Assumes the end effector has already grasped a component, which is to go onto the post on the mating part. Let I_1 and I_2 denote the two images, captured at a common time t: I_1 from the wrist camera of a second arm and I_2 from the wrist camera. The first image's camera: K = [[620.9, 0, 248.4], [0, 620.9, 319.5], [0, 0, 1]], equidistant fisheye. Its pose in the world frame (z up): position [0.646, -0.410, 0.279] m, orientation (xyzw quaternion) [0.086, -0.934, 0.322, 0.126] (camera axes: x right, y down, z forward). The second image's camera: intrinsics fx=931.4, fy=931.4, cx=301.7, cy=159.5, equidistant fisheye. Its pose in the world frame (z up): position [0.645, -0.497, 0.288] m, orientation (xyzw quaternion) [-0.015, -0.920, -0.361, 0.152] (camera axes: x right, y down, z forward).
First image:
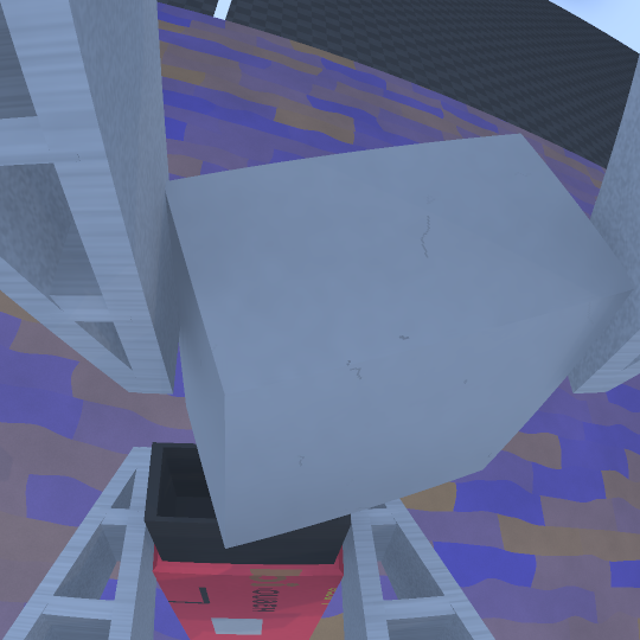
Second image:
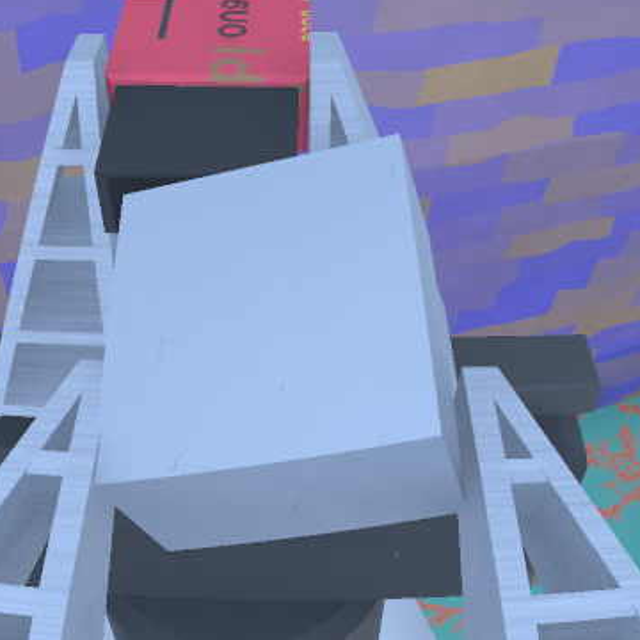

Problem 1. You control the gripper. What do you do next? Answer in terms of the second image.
Tilt the component's back end 2 degrees left and 3 degrees closer to the camera, pivoting on its leading end. Twist it 17 degrees clockwise, as seen from its back end. Move the component 7.7 mm left and 3.3 mm farther from the camera. Then push it straight on.
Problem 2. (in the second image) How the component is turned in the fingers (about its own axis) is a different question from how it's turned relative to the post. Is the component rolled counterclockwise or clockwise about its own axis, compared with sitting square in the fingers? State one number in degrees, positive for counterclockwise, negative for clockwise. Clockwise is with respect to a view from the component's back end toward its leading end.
+17
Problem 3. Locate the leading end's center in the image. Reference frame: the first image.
(336, 441)
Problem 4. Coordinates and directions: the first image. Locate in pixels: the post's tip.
(248, 483)
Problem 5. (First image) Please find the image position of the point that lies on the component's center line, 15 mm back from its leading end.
(368, 355)
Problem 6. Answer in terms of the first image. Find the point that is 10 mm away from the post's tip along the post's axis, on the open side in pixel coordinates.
(247, 433)
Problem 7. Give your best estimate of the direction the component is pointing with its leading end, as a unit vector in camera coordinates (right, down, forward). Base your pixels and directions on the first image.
[-0.03, 0.57, 0.82]
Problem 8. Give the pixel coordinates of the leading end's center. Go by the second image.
(280, 213)
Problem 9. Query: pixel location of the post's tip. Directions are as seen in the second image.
(197, 205)
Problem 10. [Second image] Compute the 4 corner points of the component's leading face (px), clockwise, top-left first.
(123, 192), (398, 130), (428, 233), (181, 282)
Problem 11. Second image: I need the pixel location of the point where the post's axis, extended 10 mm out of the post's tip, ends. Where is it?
(187, 286)
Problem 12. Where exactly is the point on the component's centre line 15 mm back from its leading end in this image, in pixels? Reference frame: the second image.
(283, 355)
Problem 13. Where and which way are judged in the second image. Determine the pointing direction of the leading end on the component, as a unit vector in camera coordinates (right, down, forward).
[-0.03, -0.72, 0.70]
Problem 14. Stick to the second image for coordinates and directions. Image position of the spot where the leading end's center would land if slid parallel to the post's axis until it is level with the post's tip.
(281, 187)
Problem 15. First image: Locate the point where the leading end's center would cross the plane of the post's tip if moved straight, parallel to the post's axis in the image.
(331, 458)
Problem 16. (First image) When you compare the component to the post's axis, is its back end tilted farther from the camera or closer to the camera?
closer
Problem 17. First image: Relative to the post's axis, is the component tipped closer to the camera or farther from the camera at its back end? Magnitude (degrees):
3 degrees closer
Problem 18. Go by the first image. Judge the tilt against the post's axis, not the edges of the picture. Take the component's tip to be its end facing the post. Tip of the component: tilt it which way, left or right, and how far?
3° to the right
